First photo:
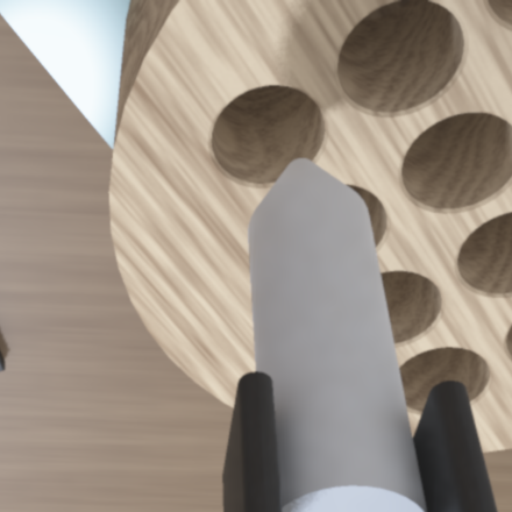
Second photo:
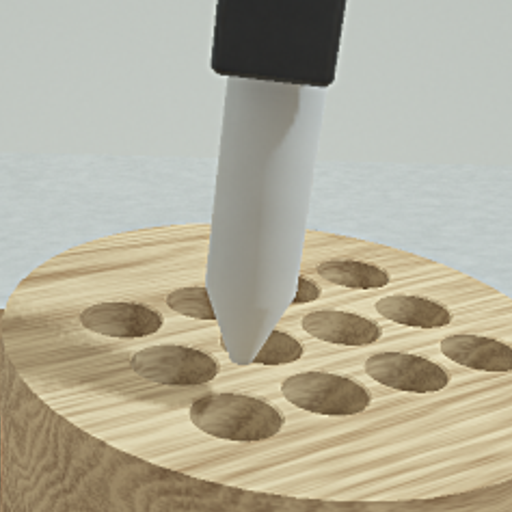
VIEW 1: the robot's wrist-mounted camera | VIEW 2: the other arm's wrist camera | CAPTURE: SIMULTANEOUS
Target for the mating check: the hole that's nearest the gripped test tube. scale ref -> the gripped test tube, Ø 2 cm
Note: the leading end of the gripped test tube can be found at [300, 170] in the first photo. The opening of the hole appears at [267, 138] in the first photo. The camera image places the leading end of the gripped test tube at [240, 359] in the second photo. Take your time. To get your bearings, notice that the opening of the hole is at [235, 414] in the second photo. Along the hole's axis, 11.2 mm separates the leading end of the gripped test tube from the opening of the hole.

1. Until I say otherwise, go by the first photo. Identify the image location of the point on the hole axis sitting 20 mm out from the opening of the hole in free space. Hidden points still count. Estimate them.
[273, 199]

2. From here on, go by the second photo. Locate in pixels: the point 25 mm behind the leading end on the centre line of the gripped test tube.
[254, 257]

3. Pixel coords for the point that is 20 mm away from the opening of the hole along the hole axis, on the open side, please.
[246, 336]

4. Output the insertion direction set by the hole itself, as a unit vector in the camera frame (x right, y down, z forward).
[-0.10, 0.86, 0.49]

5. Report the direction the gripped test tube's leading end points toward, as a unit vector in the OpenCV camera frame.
[-0.10, 0.86, 0.49]

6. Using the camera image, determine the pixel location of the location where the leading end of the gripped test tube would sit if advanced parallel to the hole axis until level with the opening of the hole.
[235, 402]

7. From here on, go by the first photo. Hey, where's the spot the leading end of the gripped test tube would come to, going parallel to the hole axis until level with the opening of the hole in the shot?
[296, 136]

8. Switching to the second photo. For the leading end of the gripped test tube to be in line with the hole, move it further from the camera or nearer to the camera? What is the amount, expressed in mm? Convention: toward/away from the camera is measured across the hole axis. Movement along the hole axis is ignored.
5.3 mm nearer

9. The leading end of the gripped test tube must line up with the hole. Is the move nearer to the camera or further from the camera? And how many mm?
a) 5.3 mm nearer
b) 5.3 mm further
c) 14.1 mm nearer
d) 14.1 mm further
a

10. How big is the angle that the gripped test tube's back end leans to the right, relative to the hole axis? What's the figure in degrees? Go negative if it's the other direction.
0
